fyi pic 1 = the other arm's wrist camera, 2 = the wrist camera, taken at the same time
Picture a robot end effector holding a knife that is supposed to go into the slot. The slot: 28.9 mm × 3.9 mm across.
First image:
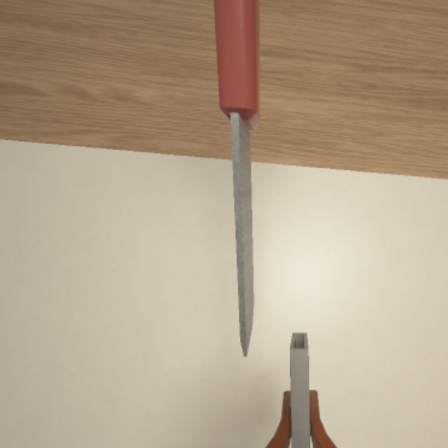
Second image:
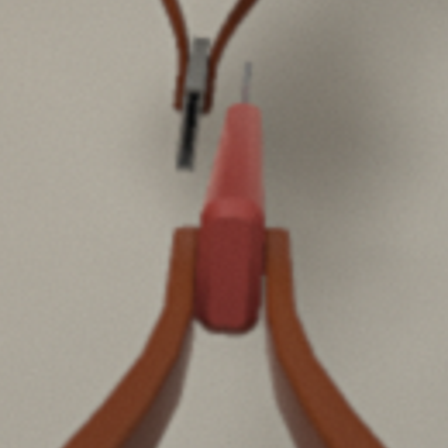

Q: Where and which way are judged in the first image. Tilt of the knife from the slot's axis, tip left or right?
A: left
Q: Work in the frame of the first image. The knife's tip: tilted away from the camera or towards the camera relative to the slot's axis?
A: away
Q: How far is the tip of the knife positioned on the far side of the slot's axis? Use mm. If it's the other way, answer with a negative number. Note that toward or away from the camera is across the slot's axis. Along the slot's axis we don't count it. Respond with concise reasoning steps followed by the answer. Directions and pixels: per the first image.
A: The first image: tip at [248, 340], slot at [299, 339]
The second image: tip at [246, 100], slot at [189, 129]
Let g be the gap along the axis, d the offset away from the first image's camera, and s the offset to the right in the first image
s ≈ -19.0 mm
In the first image it looks 0.3 mm out along the axis: 0.98 g + 0.21 d + 0.02 s = 0.3
In the second image it looks -11.6 mm out along the axis: 0.5 g + 0.86 d + 0.09 s = -11.6
Solving: g = 3.6 mm, d = -13.6 mm
So: -13.6
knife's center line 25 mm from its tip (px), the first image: [246, 271]
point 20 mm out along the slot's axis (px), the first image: [298, 290]
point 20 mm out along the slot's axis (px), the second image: [185, 162]
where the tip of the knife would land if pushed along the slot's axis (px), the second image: [246, 95]
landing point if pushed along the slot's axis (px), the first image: [248, 350]
